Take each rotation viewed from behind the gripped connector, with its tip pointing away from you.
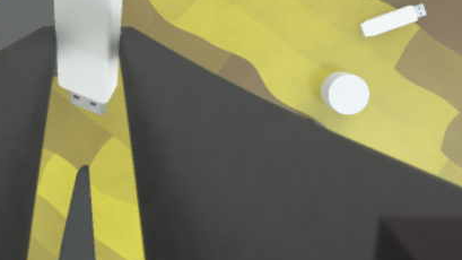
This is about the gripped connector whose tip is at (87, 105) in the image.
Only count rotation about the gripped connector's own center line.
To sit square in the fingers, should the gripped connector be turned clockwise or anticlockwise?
anticlockwise
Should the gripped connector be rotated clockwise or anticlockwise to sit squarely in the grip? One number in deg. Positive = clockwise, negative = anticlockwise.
-25
